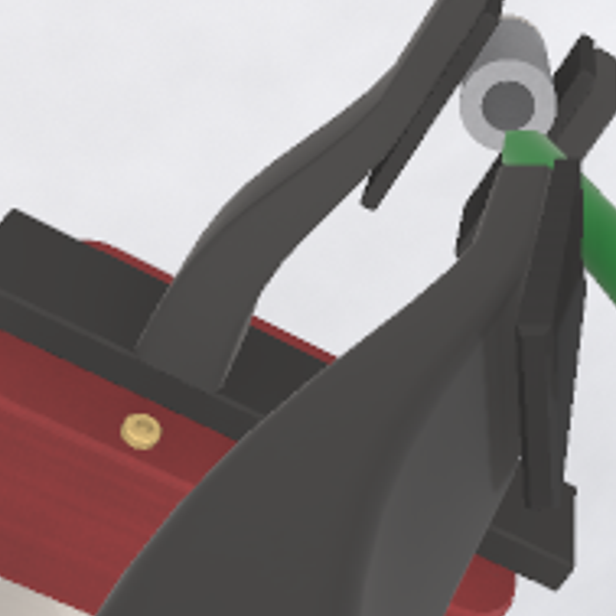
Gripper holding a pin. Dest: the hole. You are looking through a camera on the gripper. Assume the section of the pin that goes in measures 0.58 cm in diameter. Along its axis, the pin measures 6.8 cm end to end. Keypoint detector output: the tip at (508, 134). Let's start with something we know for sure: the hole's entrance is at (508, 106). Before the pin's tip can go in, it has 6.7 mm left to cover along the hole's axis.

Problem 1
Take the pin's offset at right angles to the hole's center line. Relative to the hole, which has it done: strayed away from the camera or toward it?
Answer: away

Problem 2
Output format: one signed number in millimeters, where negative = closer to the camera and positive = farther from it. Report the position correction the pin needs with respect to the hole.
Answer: -1.5

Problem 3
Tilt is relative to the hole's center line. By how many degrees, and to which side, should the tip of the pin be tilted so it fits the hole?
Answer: 13° to the right

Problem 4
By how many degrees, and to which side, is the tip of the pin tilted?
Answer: 13° to the left

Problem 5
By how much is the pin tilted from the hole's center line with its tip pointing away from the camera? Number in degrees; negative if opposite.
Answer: 1

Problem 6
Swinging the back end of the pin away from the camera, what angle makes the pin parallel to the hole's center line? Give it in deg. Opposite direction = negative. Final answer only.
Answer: 1
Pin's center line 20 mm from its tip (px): (554, 184)
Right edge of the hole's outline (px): (534, 104)
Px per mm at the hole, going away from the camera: 7.7
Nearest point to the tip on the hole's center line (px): (509, 122)
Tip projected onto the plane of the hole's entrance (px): (507, 117)
